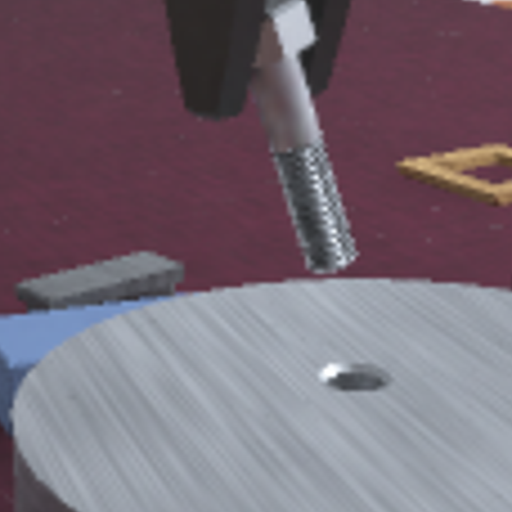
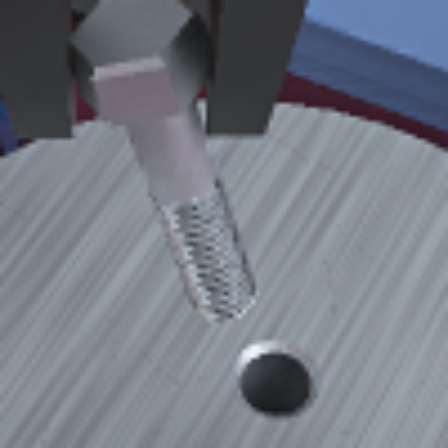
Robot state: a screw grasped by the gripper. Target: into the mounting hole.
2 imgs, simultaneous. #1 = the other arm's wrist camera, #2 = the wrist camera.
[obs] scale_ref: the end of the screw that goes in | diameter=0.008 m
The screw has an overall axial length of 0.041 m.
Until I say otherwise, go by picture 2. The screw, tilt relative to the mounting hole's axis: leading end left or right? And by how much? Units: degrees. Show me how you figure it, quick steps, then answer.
Leading end at (224, 297)
30 mm back along its center line: (158, 108)
If it were straight, that would be at (239, 141)
The difference has a component of 87.0 px left
At about 9.98 px/mm, that's 87.0 / 9.98 = 8.7 mm
Its top leans asin(8.7 / 30) = 17° that way, so its leading end points right
Final answer: 17° right
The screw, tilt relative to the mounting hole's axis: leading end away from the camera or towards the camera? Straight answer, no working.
towards
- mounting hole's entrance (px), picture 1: (355, 377)
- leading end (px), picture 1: (332, 261)
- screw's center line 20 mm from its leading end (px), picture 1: (295, 140)
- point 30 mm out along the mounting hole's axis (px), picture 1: (363, 195)
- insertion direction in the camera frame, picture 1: [-0.02, 0.98, 0.21]
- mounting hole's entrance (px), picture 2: (276, 379)
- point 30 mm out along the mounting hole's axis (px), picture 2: (298, 256)
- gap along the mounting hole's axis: 21.4 mm
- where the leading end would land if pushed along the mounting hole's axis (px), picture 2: (216, 381)
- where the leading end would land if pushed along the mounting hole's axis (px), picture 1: (327, 392)
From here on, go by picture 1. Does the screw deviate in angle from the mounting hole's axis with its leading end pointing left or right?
right
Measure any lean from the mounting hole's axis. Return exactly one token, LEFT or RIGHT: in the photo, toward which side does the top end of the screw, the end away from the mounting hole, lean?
LEFT
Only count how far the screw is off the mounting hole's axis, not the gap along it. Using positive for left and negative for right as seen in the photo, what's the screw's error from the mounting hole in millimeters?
+4.3 mm
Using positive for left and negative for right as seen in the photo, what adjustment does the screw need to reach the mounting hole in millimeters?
-4.3 mm
